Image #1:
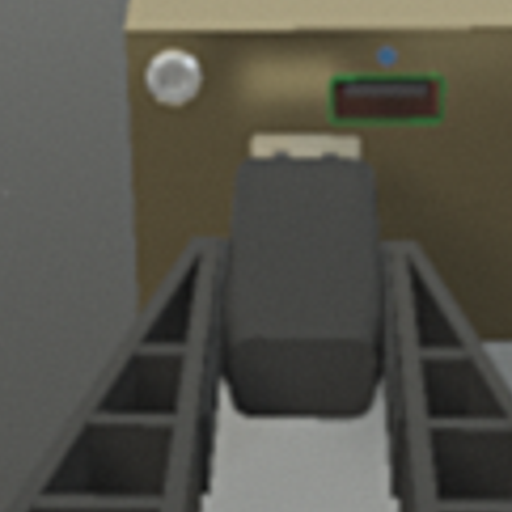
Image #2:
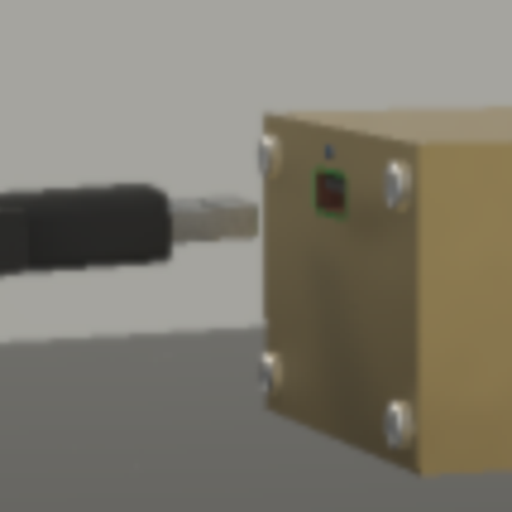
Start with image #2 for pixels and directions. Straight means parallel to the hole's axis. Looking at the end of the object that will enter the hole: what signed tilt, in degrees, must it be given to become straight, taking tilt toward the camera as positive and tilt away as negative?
-2°
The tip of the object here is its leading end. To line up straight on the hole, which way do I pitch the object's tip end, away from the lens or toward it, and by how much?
Away from the lens, 2°
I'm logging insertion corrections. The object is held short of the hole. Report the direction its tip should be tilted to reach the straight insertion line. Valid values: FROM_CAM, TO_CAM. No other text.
FROM_CAM
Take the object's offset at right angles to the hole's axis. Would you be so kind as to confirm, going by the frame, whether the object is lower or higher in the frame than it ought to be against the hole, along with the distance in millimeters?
Lower, 2.6 mm
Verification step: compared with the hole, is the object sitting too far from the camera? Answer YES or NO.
YES
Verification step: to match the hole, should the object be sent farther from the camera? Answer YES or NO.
NO
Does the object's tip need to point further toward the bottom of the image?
Yes
